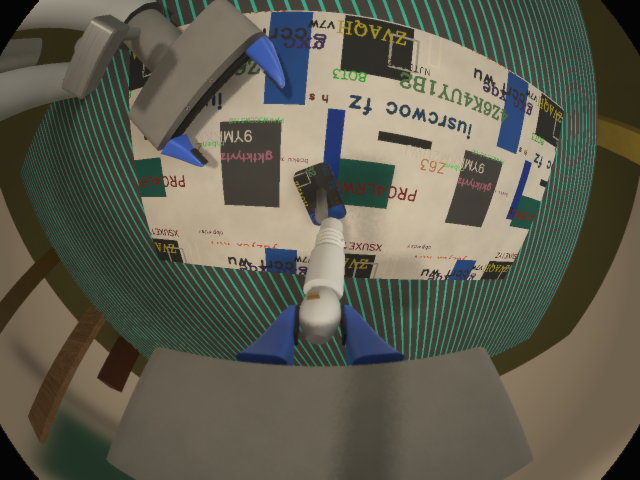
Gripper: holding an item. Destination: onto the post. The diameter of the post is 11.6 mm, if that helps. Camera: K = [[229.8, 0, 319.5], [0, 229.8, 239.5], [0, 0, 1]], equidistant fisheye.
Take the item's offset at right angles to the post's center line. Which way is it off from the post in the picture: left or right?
Right

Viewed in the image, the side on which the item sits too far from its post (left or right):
Right

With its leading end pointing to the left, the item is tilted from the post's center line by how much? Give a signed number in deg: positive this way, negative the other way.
-7

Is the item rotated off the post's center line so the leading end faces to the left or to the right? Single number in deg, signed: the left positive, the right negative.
-7

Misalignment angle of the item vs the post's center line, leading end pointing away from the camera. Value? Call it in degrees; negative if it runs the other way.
-7

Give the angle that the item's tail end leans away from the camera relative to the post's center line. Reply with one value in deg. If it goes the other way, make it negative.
+7

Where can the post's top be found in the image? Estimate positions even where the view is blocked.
(321,218)

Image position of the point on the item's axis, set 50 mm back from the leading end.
(325,270)

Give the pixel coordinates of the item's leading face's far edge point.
(332,235)

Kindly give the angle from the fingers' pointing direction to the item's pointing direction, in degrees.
13 deg

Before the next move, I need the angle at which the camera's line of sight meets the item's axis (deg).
36 deg

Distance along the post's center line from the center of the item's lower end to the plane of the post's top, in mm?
17.4 mm

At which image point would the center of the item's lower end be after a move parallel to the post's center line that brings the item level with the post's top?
(330,217)
